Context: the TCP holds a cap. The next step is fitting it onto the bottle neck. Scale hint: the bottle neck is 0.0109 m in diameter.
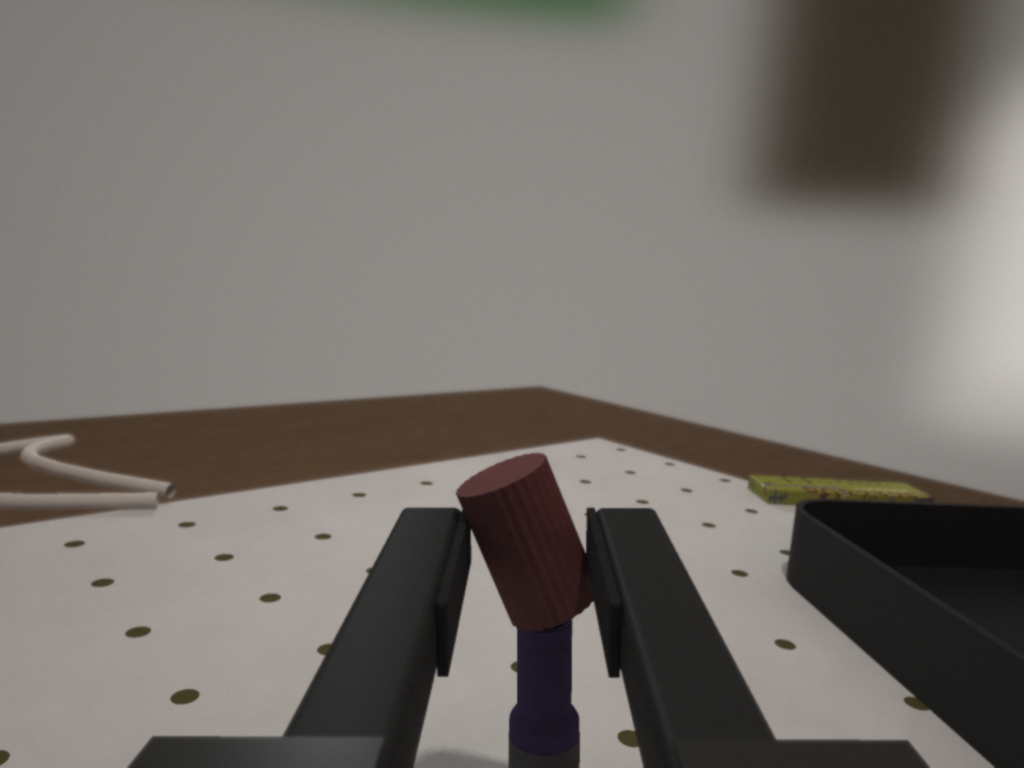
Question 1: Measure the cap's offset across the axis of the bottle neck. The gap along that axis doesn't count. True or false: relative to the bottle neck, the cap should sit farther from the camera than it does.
True
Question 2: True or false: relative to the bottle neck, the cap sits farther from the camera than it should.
False
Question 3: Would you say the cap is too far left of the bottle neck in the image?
No
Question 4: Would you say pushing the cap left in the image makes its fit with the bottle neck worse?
No
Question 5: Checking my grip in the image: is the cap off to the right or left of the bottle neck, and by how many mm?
Right, 1.9 mm
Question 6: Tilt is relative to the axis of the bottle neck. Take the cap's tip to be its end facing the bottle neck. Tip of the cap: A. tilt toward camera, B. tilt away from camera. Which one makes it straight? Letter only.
A
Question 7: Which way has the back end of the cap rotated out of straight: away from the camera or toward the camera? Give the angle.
Toward the camera, 2.8°
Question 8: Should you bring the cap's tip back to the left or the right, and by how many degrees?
The left, 21.7°
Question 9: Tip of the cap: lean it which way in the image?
Left
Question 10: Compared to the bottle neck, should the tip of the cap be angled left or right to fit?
Left.
